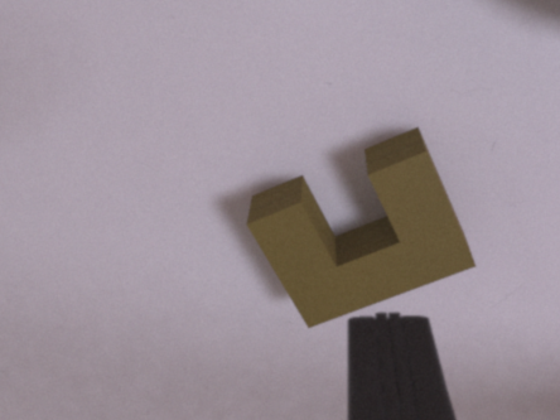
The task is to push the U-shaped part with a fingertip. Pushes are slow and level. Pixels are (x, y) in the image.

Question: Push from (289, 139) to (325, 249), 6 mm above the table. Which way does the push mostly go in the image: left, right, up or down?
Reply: down

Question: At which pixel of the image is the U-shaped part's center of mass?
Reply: (364, 236)

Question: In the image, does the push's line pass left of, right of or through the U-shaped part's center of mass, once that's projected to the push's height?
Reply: Left of it

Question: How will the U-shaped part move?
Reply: It slides, and turns counterclockwise by about 35° (seen from above).
